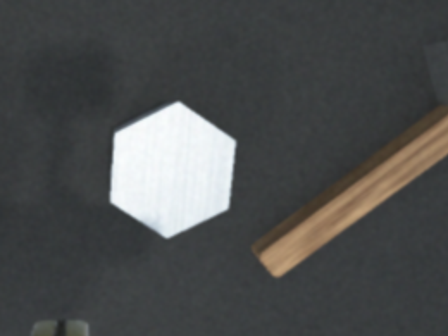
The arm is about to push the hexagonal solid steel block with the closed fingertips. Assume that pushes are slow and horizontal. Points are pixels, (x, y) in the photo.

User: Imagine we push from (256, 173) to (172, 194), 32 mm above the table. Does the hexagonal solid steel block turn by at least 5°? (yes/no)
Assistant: yes
